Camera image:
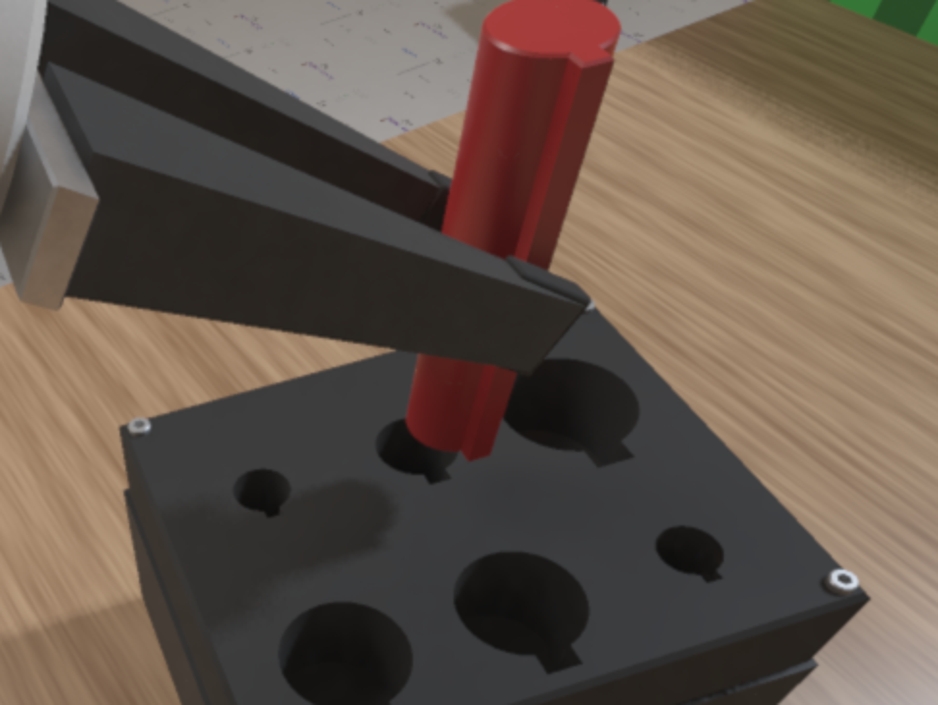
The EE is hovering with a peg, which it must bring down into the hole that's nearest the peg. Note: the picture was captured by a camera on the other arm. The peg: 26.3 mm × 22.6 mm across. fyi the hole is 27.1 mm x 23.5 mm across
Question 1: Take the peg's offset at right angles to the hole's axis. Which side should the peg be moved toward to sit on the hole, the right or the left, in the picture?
left
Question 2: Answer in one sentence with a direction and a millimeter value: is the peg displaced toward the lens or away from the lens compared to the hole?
It is displaced 13.6 mm toward the lens.
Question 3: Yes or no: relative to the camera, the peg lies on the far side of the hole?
No
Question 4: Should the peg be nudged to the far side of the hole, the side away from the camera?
Yes
